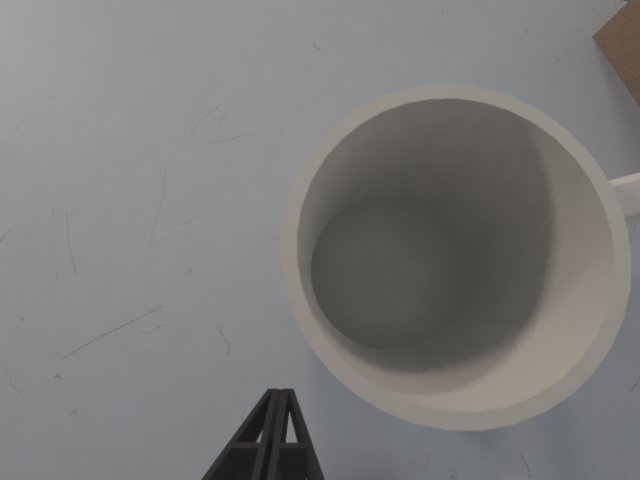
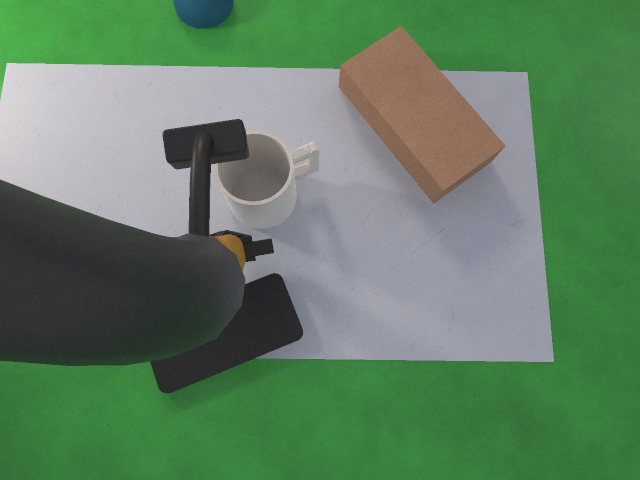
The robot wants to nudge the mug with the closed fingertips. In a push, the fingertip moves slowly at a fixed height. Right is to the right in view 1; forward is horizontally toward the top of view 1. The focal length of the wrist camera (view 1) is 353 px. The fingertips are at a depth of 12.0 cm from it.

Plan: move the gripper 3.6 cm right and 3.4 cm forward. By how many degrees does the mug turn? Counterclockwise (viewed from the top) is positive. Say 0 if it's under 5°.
0
